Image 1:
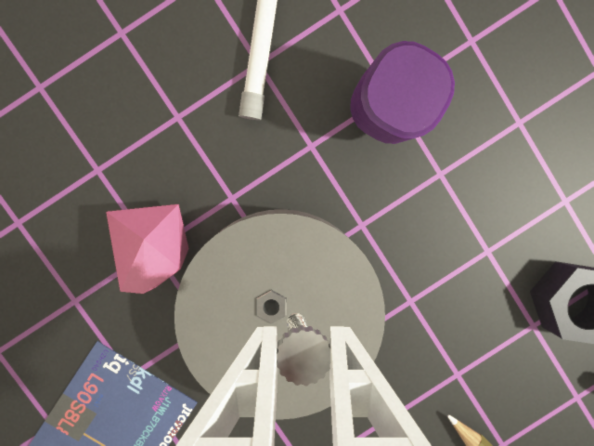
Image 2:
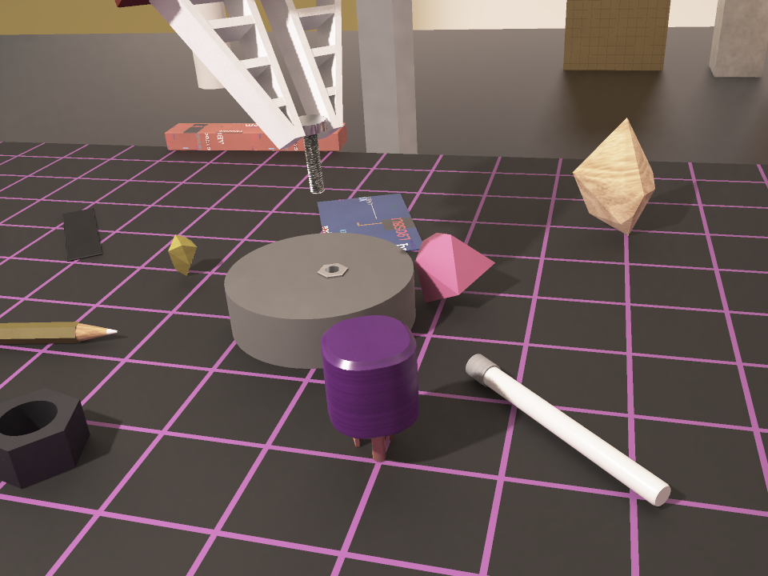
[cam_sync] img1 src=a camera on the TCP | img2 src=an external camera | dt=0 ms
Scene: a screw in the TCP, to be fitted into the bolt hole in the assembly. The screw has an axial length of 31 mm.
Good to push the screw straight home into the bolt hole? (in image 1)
No. Tilt the screw's back end 2° left, pivoting on its tip. Shift the screw 0.009 m left and 0.007 m down in the image. Then guide it straight in.
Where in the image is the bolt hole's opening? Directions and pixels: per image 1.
x=271, y=307
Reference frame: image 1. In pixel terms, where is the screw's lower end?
x=296, y=321
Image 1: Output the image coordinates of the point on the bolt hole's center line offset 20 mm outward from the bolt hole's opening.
x=269, y=322
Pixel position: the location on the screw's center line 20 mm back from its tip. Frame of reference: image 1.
x=301, y=343
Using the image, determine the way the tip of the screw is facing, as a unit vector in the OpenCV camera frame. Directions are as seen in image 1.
[-0.08, -0.08, 0.99]
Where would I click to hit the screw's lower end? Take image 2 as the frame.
x=317, y=191
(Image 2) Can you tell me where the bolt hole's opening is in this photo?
x=332, y=269
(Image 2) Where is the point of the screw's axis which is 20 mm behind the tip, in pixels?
x=311, y=145
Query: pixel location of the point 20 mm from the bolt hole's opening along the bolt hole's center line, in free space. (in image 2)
x=328, y=229
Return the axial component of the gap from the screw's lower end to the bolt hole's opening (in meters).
0.042
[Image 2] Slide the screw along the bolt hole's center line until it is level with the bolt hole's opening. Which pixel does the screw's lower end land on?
x=326, y=281
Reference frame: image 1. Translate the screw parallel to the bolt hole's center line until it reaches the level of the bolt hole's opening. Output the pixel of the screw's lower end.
x=293, y=289
